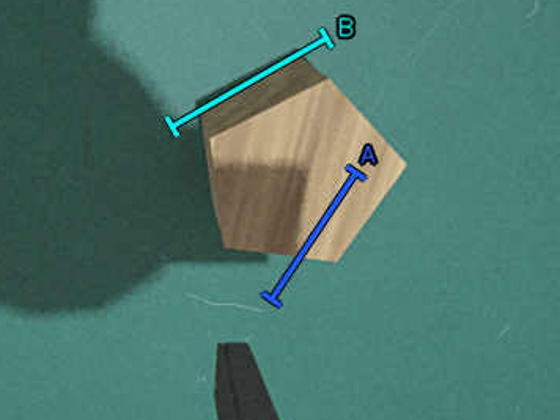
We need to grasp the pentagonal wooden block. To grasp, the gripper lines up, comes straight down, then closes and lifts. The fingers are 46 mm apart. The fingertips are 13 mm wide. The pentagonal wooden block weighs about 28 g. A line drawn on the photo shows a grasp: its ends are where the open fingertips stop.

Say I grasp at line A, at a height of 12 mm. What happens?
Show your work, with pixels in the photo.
Open fingertips: [271, 299] and [355, 172]
Way in: a finger hits the pentagonal wooden block at [359, 185].
Answer: A finger hits the pentagonal wooden block on the way in.
